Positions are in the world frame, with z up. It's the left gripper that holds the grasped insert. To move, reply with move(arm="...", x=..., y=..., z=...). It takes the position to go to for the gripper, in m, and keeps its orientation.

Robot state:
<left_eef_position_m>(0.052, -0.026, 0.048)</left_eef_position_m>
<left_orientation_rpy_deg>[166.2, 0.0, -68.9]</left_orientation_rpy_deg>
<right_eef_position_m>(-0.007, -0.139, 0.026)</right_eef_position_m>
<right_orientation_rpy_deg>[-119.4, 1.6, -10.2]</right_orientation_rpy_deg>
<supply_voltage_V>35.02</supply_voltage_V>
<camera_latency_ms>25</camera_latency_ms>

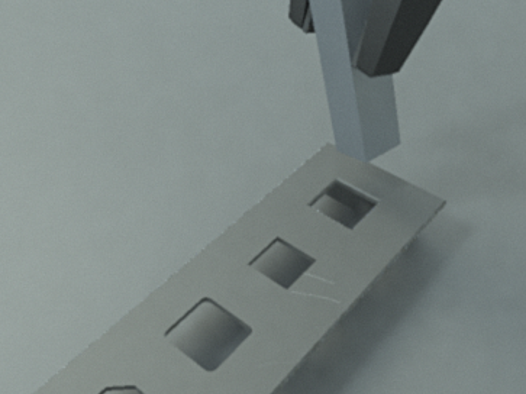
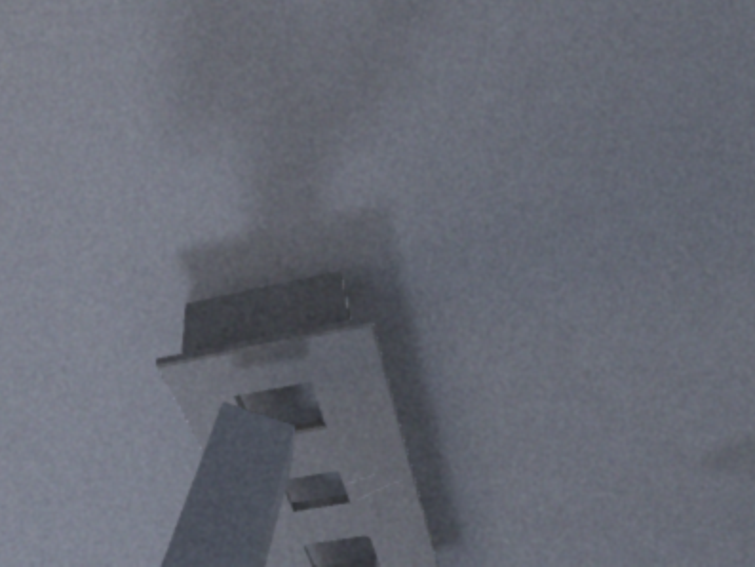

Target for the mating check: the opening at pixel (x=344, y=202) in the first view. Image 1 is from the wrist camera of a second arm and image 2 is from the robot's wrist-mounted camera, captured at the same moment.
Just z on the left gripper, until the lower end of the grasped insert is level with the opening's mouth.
move(arm="left", x=0.052, y=-0.026, z=0.038)
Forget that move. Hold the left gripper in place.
move(arm="left", x=0.052, y=-0.026, z=0.048)
